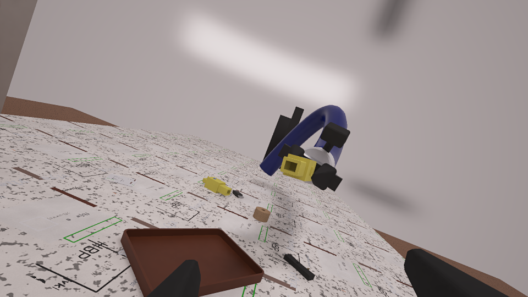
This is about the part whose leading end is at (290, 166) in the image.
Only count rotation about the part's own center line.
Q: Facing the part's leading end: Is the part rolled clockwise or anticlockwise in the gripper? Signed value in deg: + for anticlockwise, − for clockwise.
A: +16

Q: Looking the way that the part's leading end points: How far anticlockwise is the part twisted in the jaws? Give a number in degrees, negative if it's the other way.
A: -16
